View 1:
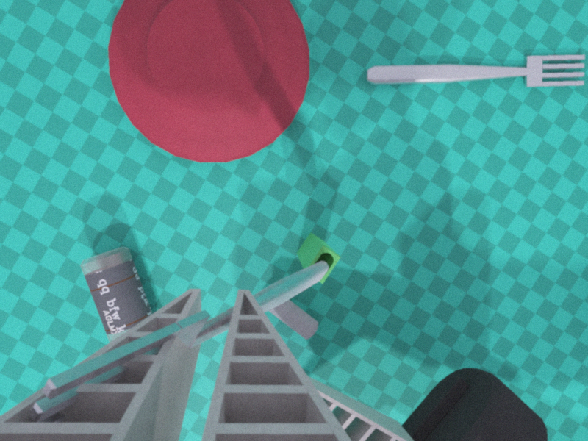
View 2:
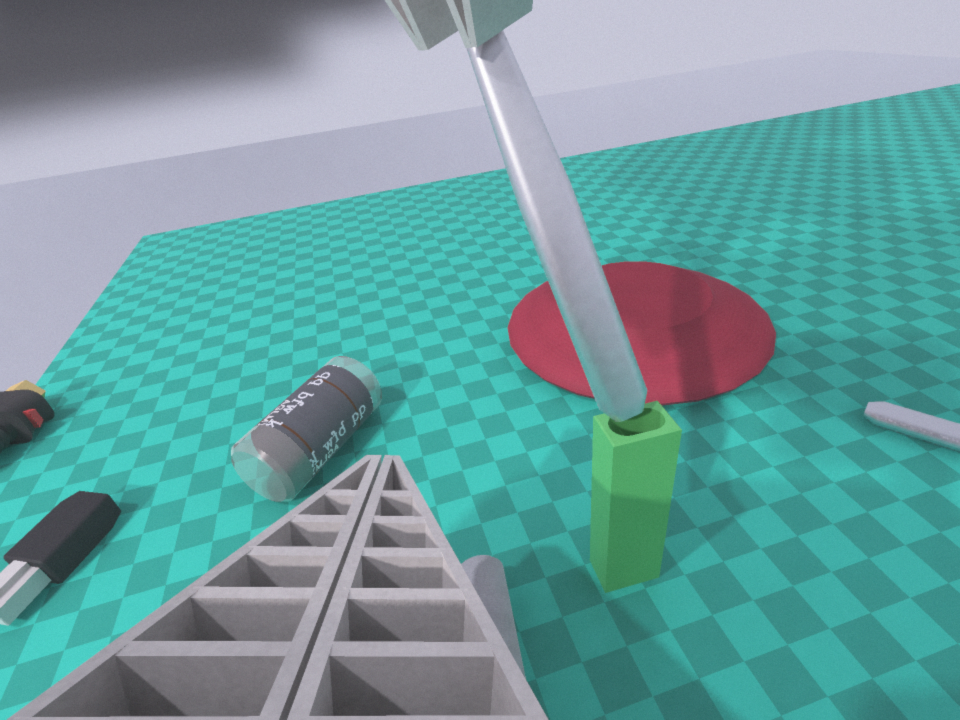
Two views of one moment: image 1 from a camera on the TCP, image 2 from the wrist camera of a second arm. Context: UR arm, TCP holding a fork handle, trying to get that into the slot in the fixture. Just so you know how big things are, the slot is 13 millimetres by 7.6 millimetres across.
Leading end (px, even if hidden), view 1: (321, 270)
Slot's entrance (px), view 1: (323, 264)
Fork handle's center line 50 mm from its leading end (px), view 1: (279, 292)
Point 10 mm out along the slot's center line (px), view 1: (326, 268)
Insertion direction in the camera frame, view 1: [-0.05, -0.08, 0.99]
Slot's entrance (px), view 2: (636, 421)
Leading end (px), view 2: (628, 414)
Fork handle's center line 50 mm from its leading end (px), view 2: (546, 199)
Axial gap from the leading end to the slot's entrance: 0.0029 m
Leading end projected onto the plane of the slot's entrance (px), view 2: (628, 424)
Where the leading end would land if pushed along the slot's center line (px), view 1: (321, 268)
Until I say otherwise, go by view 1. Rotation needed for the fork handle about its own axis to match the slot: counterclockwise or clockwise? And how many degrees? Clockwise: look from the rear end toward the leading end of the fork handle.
Counterclockwise, 2°
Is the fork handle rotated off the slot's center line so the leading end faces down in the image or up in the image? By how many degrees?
Down, 2°
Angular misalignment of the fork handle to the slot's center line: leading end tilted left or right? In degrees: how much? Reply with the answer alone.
Right, 26°
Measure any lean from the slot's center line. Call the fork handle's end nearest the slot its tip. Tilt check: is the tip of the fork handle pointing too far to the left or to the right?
right
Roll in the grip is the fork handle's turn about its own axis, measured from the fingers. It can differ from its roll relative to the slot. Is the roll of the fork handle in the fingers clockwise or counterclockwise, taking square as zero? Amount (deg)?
Clockwise, 35°
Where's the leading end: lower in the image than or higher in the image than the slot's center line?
Lower
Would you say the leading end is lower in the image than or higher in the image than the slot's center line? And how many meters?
Lower, 0.0020 m
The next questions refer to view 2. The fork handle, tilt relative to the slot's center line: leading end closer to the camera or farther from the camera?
Closer
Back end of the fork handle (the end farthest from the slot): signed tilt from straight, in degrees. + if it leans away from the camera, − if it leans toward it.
14°
